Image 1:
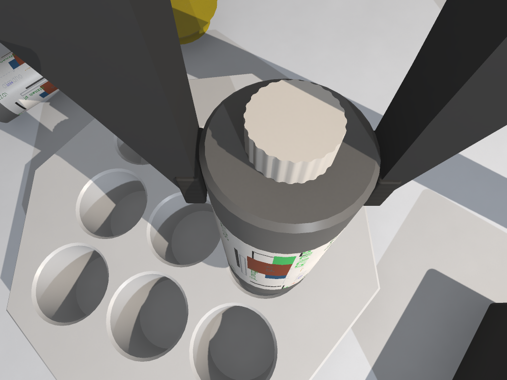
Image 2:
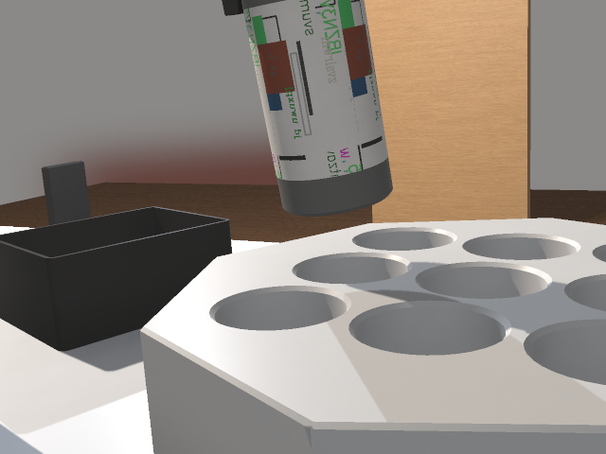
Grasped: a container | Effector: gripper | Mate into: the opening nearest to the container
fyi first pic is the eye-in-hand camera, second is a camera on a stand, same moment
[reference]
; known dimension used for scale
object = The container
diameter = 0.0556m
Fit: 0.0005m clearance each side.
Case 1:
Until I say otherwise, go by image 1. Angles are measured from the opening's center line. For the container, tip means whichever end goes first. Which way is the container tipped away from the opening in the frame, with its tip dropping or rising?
dropping
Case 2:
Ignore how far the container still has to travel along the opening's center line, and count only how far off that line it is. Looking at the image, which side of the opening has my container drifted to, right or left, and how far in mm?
Right, 5.3 mm
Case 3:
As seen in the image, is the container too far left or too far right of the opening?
Too far right
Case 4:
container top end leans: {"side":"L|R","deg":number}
{"side":"R","deg":6.0}
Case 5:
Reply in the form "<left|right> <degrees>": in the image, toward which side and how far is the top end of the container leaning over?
right 6.0
